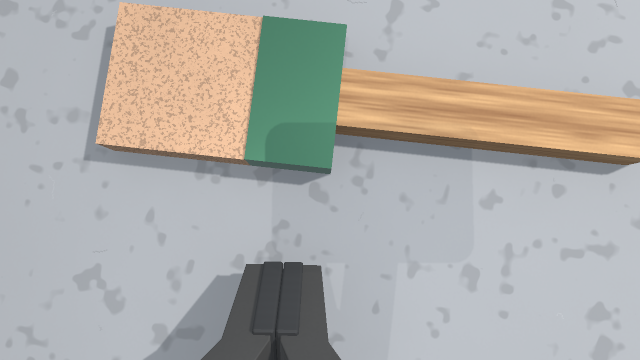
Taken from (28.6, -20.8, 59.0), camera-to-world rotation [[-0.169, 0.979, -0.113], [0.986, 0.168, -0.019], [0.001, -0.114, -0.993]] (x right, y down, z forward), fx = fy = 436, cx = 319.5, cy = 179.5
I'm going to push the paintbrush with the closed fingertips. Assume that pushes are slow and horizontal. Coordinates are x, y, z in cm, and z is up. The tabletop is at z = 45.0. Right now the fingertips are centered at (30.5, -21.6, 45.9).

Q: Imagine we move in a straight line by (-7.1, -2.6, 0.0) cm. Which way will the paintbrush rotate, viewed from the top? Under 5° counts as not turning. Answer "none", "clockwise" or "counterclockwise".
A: clockwise

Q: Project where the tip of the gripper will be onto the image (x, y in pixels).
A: (243, 47)

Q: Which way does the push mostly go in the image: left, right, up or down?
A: up
